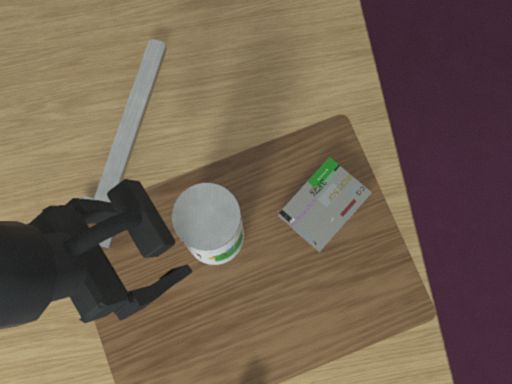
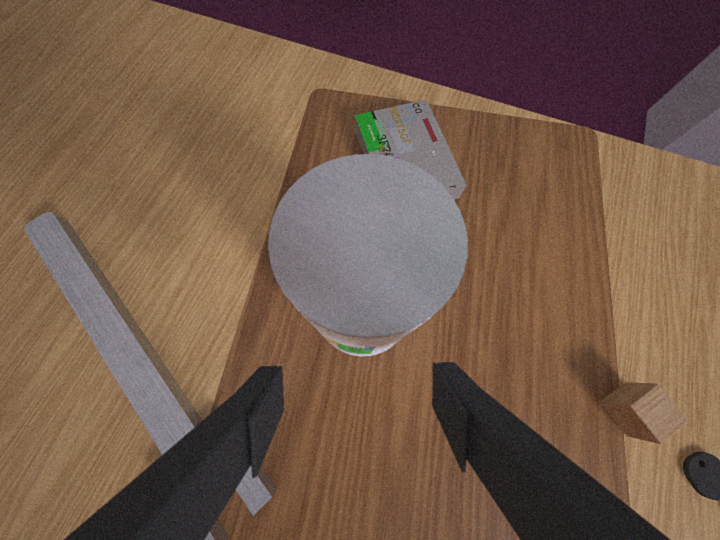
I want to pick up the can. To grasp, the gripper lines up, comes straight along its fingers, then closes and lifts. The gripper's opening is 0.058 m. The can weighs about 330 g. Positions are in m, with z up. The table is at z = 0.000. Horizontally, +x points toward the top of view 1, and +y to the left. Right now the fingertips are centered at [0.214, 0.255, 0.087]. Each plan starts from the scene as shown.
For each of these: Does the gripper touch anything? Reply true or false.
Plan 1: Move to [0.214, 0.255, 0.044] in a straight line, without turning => false
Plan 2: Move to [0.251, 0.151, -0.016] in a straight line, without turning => true
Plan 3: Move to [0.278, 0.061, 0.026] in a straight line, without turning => true
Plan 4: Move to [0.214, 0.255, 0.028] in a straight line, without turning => false
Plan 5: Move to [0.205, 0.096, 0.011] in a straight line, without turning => true
